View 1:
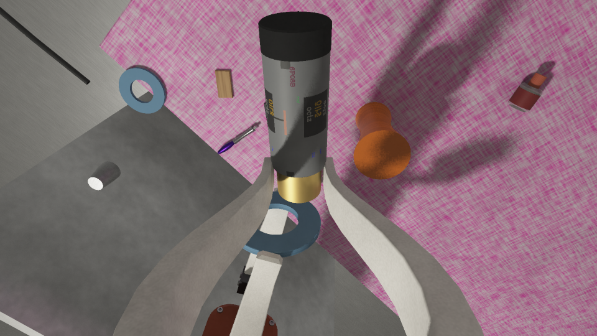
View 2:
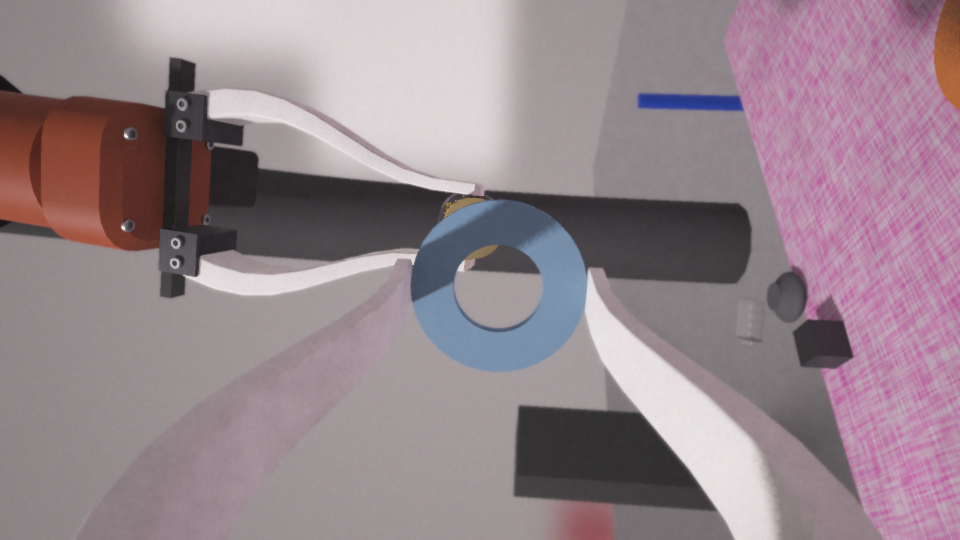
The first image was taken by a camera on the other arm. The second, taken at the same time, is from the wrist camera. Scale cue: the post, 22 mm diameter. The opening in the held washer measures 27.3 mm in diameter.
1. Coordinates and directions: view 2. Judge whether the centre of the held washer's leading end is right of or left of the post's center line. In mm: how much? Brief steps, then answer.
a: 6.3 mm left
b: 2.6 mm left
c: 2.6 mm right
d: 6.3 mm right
Leading end at [498, 286], post at [473, 228]
Gap along the axis ≈ 30.6 mm
Pushed straight on, it lands at [490, 270]
Its miss has a component of 17.5 px right
Scale that way ≈ 2.76 px/mm
Offset = 17.5 / 2.76 = 6.3 mm
So: d

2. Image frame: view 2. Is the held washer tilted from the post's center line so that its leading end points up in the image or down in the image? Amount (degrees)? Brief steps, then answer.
Leading end at [498, 286]
10 mm back along its center line: [497, 294]
If it were straight, that would be at [501, 292]
The difference has a component of 2.1 px down in the image
At about 3.38 px/mm, that's 2.1 / 3.38 = 0.6 mm
Its tail end leans asin(0.6 / 10) = 3° that way, so its leading end points up in the image
So: 3° up

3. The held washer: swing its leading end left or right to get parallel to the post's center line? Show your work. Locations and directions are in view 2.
Leading end at [498, 286]
10 mm back along its center line: [497, 294]
If it were straight, that would be at [501, 292]
The difference has a component of 3.5 px left
At about 3.43 px/mm, that's 3.5 / 3.43 = 1.0 mm
Its tail end leans asin(1.0 / 10) = 6° that way, so its leading end points right
So: left

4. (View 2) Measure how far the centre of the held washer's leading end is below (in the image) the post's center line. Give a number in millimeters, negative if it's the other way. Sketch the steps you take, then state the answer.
Leading end at [498, 286], post at [473, 228]
Gap along the axis ≈ 30.6 mm
Pushed straight on, it lands at [490, 270]
Its miss has a component of 42.3 px down in the image
Scale that way ≈ 2.74 px/mm
Offset = 42.3 / 2.74 = 15.4 mm
So: 15.4
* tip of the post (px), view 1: [299, 188]
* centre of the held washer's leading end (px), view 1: [275, 218]
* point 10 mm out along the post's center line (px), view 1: [299, 202]
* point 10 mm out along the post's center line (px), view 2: [474, 230]
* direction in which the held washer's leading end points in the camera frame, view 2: [0.05, -0.21, 0.98]
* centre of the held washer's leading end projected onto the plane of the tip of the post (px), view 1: [272, 178]

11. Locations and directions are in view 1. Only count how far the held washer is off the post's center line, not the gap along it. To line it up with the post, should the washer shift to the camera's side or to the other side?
the camera's side

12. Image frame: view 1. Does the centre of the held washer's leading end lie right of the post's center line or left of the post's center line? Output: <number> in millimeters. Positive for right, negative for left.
-13.8

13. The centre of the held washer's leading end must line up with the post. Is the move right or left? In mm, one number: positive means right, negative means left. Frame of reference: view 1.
13.8
